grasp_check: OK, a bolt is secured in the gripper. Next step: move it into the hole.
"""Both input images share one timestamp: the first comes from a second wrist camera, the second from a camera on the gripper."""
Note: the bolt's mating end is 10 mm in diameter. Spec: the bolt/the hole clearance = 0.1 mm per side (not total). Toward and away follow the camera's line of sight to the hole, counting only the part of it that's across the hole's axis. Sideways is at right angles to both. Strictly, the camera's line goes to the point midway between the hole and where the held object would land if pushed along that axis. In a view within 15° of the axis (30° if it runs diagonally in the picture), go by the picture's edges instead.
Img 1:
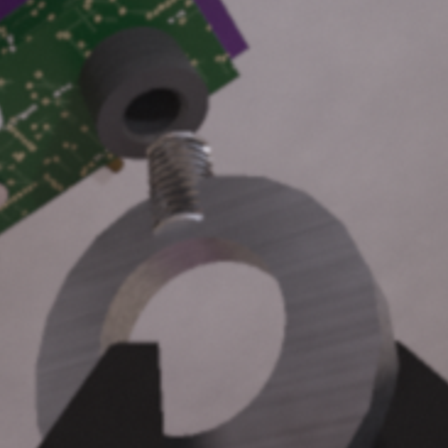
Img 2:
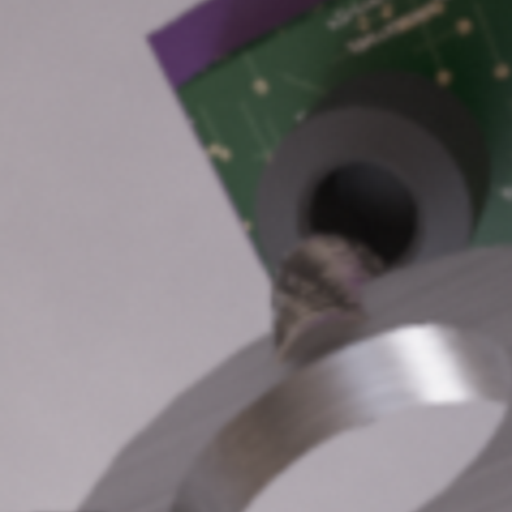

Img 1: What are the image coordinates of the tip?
(178, 153)
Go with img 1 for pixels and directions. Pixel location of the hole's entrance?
(154, 115)
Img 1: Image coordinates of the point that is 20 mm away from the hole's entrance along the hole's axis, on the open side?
(201, 203)
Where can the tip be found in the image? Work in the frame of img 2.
(328, 289)
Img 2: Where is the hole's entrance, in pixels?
(360, 221)
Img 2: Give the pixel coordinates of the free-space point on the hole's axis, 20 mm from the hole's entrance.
(301, 314)
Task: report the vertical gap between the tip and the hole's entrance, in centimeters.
1.1 cm
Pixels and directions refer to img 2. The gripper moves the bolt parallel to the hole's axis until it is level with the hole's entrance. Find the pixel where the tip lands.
(359, 240)
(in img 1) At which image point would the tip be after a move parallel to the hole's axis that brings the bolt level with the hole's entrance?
(154, 108)
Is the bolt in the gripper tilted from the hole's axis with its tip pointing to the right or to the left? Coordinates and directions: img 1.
Right
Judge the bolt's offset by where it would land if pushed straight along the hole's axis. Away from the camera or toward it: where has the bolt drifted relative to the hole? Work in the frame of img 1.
Toward it
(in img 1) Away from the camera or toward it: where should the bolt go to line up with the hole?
Away from it
